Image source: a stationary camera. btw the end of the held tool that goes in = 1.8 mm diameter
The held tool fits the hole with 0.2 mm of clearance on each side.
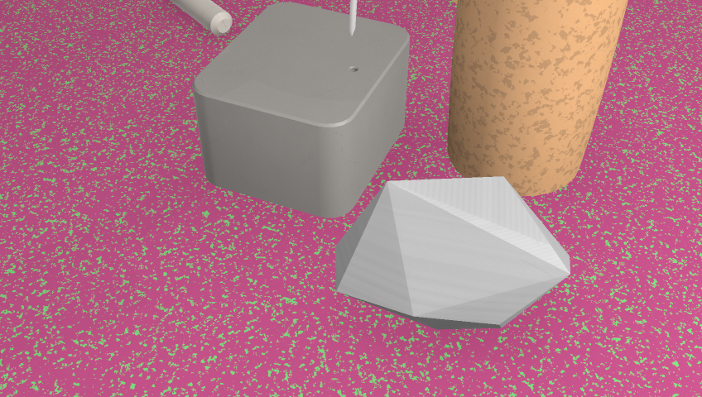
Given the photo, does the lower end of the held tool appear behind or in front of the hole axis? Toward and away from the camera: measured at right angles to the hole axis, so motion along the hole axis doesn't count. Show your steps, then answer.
Tip at (351, 36), hole at (353, 69)
Gap along the axis ≈ 10.5 mm
Pushed straight in, it lands at (351, 67)
Its miss has a component of 1.9 px away from the viewer
Scale that way ≈ 1.86 px/mm
Offset = 1.9 / 1.86 = 1.0 mm
Answer: Behind
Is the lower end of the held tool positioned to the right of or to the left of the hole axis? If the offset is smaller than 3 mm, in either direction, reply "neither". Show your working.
Tip at (351, 36), hole at (353, 69)
Gap along the axis ≈ 10.5 mm
Pushed straight in, it lands at (351, 67)
Its miss has a component of 2.3 px to the left
Scale that way ≈ 3.39 px/mm
Offset = 2.3 / 3.39 = 0.7 mm
Answer: neither
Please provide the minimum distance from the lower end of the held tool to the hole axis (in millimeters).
1.2
